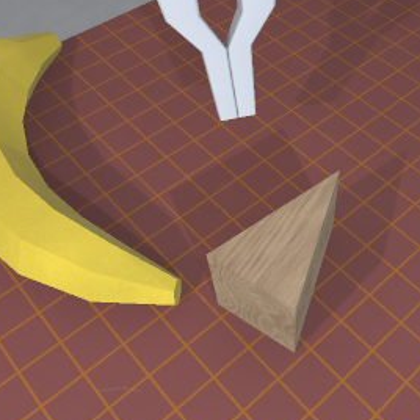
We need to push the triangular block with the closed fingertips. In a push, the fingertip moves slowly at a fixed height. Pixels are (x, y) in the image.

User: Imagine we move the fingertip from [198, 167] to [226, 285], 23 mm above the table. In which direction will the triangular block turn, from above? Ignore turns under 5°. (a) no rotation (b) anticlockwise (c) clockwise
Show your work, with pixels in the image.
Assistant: In the image, it goes mostly down.
The center of mass is at [283, 267]. Projected to the push's height, it's at [283, 260].
The push's line passes left of the center of mass.
Pushing down, left of the center of mass, turns it counterclockwise.
Answer: b
